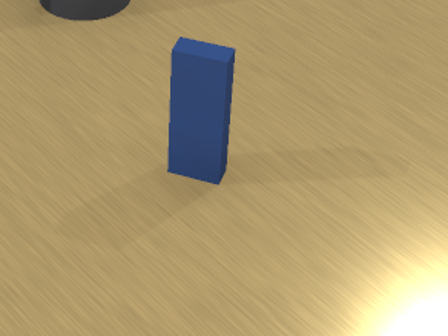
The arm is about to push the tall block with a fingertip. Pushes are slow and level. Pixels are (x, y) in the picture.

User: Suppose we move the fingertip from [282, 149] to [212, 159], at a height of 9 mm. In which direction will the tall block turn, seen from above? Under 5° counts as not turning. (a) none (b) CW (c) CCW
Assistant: b
